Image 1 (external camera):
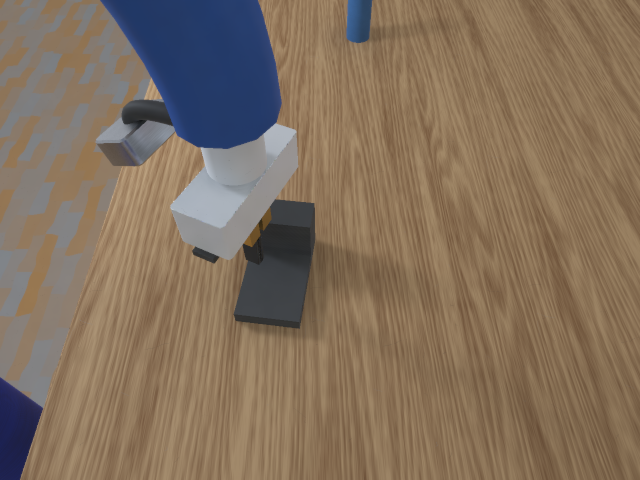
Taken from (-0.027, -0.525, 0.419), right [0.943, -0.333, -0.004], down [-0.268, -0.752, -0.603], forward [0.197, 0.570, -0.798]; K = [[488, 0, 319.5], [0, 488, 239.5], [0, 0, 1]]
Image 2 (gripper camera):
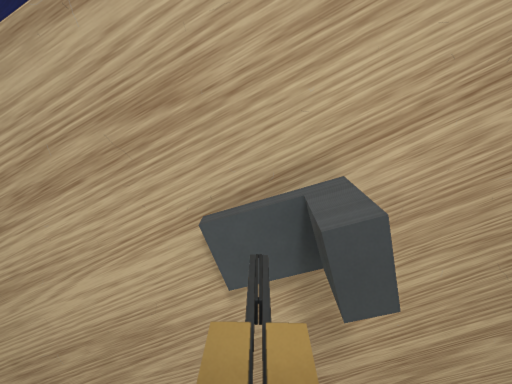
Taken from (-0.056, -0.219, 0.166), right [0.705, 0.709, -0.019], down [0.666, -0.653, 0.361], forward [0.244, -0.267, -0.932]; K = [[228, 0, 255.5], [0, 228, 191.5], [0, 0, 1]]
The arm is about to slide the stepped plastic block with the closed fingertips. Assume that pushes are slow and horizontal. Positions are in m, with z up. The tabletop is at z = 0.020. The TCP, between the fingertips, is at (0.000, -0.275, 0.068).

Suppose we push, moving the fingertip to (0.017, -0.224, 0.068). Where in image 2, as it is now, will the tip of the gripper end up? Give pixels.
(360, 225)

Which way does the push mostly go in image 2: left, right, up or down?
right

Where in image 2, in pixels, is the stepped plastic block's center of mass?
(311, 242)

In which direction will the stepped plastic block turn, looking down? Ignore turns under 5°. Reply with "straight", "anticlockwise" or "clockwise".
clockwise
